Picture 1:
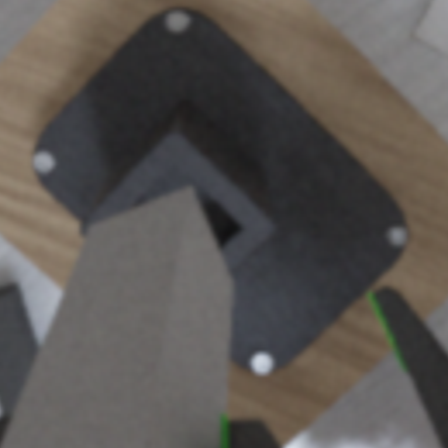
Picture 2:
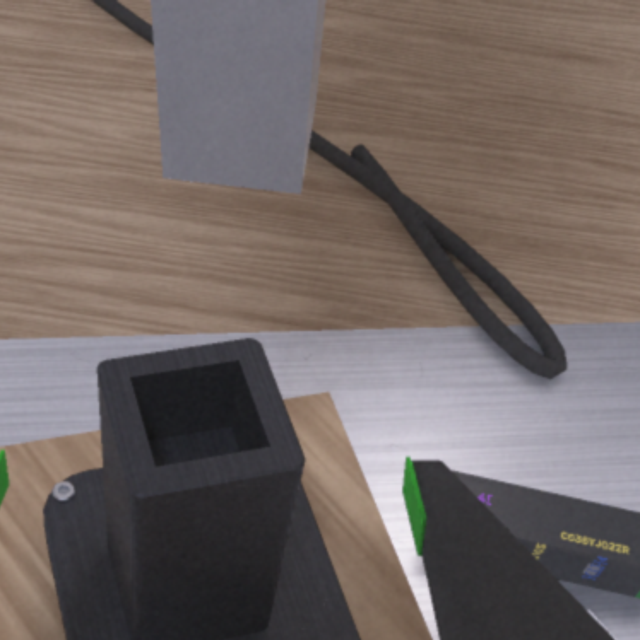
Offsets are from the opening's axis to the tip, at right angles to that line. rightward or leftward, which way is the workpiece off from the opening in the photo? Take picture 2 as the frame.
rightward

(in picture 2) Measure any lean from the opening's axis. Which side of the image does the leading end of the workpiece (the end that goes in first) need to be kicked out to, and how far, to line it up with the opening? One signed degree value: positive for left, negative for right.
3.5°

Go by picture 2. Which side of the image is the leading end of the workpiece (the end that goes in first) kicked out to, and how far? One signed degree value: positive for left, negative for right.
-3.5°

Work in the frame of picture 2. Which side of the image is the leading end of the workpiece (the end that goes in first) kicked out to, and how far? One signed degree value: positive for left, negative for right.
-3.5°

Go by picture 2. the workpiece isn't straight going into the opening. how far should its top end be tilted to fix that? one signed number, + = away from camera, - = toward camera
+4.6°

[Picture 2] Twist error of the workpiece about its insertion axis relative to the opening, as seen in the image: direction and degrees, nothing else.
clockwise 23.8°

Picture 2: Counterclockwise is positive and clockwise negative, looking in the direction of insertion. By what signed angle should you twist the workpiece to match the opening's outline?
+23.8°

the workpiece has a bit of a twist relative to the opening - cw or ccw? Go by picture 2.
cw

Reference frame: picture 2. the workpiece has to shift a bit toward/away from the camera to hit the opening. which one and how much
toward, 6 mm

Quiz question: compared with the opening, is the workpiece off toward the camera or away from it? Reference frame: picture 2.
Away from it

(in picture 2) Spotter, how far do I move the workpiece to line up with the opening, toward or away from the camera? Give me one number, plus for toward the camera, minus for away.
+6 mm
